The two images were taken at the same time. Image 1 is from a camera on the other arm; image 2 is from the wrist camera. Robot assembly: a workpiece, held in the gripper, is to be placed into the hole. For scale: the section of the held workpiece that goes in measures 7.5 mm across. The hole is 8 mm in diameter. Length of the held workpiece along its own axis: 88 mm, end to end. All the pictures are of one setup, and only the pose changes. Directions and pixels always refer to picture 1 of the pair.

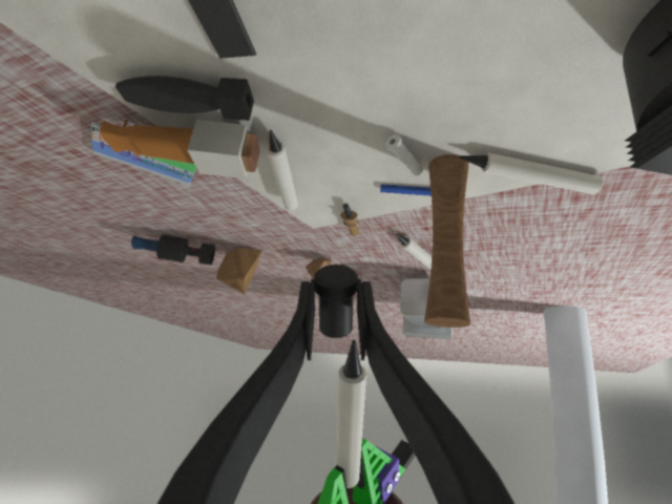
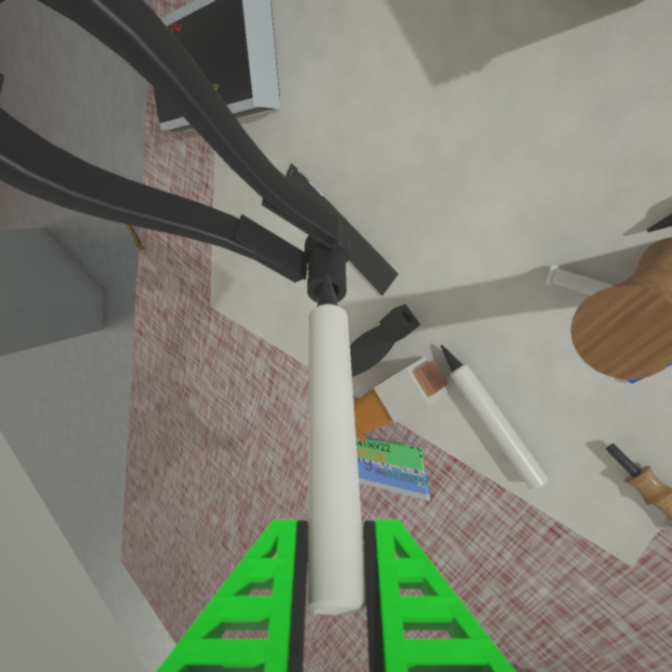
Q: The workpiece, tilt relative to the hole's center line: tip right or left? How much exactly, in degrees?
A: Right, 1°

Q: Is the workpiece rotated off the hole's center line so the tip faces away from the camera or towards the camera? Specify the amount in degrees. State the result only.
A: Towards, 2°
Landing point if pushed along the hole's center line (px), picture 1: [354, 336]
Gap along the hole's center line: 2 mm

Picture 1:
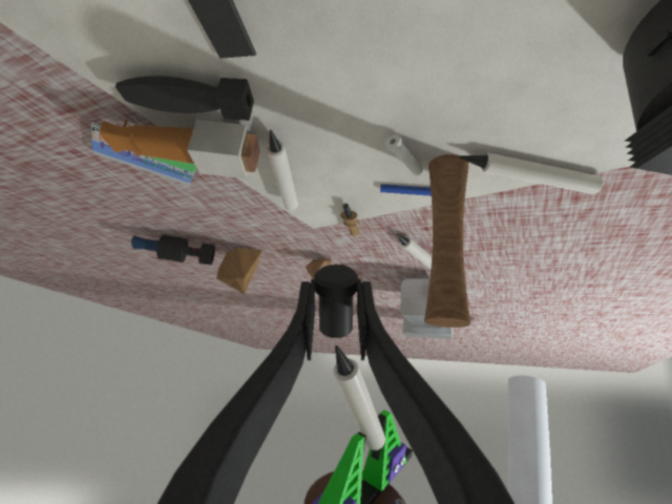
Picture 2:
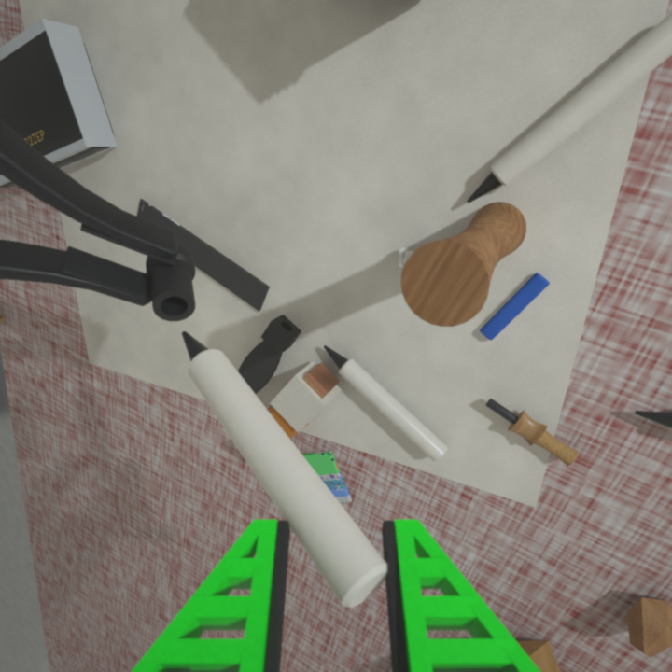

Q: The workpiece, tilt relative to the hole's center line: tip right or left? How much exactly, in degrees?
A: Left, 14°

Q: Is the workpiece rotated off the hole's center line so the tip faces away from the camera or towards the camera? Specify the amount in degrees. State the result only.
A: Towards, 13°
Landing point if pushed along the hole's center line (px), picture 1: [336, 323]
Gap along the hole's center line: 12 mm

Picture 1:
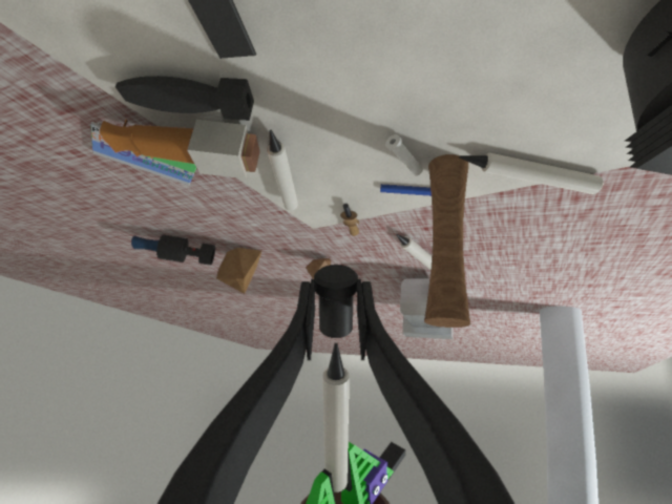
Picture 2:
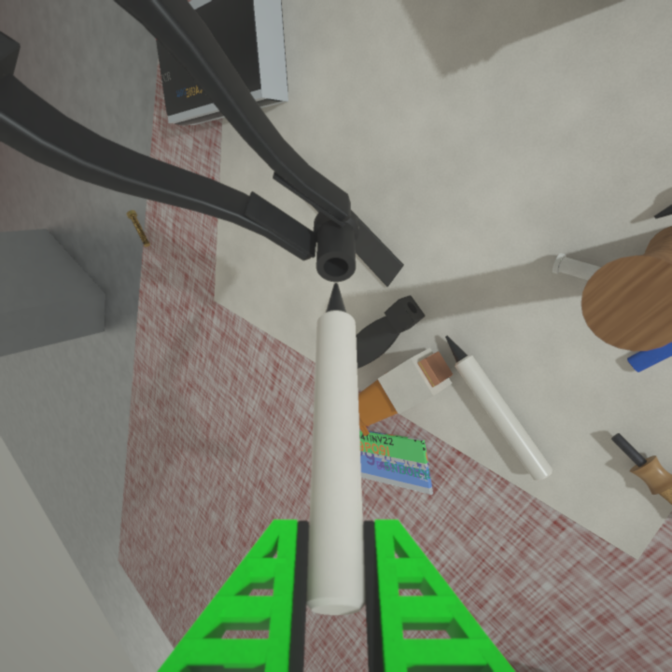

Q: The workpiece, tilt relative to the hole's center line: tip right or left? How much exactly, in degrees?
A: 0°

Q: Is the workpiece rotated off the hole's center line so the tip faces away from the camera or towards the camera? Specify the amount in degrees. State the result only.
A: 0°
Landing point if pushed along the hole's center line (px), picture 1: [336, 327]
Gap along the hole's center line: 8 mm
